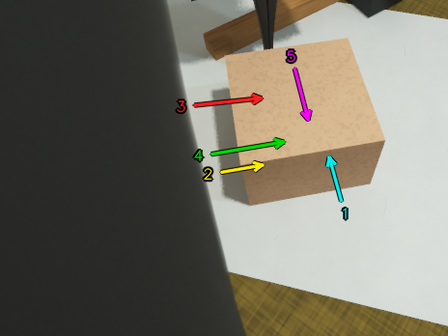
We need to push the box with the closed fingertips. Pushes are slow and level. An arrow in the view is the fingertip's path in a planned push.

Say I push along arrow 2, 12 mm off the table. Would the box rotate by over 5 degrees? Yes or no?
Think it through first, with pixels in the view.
The push goes from (221, 172) to (262, 165).
In the view, it goes mostly right.
The center of mass is at (299, 121). Projected to the push's height, it's at (298, 136).
The push's line passes below the center of mass.
Pushing right, below the center of mass, turns it counterclockwise.
Answer: Yes
